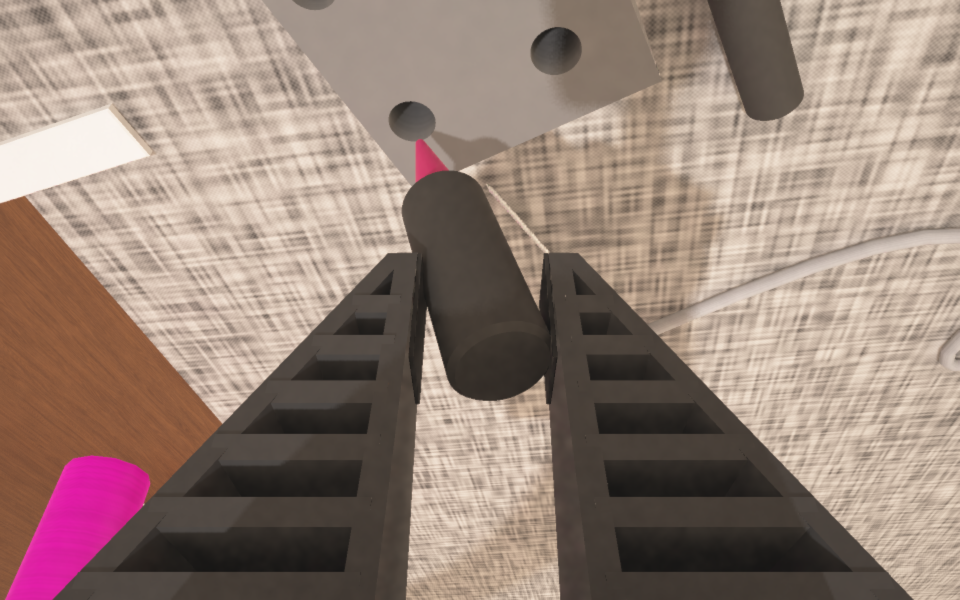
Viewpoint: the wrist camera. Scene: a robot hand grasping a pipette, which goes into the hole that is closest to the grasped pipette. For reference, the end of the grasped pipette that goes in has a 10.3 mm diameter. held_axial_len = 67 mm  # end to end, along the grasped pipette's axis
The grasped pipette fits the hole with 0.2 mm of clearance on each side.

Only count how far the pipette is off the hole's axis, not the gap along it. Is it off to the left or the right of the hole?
right
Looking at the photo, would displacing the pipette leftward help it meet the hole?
Yes
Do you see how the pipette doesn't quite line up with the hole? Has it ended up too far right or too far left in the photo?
It's ended up too far right.
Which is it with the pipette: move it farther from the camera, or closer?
Move it farther from the camera, 2.6 mm.
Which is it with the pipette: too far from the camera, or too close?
Too close to the camera, 2.6 mm.
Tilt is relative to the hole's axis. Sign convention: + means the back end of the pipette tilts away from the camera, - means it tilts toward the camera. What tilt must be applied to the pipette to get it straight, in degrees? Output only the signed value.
+10
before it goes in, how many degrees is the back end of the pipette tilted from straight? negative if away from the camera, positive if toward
+10°
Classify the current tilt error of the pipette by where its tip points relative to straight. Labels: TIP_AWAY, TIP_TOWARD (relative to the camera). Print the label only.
TIP_AWAY
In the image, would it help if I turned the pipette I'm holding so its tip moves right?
Yes
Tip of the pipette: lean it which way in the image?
Right
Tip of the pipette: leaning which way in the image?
Left
